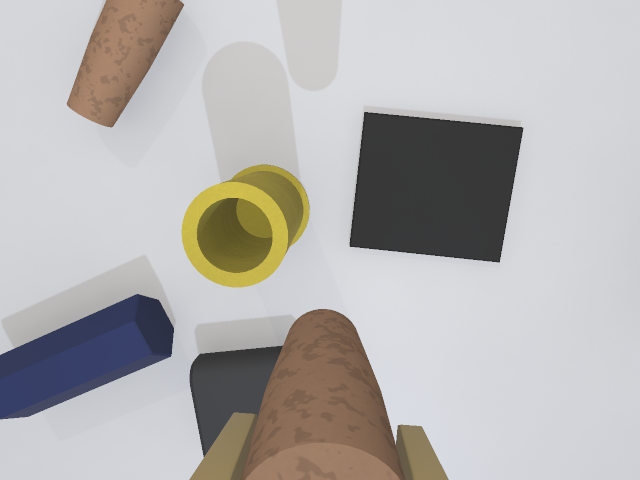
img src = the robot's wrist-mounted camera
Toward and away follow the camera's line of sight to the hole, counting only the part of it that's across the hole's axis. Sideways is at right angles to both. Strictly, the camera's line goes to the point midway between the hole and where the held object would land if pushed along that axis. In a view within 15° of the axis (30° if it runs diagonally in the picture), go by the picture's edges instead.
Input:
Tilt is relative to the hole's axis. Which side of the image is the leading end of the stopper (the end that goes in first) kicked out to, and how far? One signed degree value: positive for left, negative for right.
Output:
3°

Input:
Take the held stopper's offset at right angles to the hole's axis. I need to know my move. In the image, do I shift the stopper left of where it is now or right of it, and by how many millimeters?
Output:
Left of it, 27.7 mm

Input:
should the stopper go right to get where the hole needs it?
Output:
no

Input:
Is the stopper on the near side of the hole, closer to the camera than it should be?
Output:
No

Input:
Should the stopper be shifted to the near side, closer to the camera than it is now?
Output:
Yes
